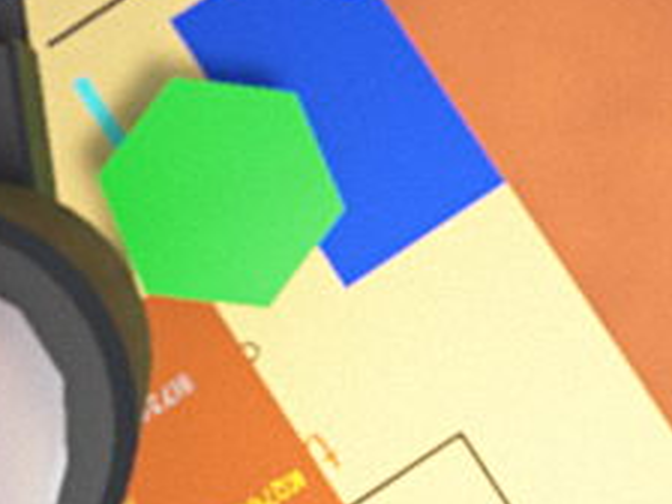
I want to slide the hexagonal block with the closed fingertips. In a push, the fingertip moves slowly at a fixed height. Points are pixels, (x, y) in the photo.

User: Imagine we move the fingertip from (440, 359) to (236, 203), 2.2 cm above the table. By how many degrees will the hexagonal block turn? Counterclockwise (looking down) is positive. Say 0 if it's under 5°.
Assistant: 0
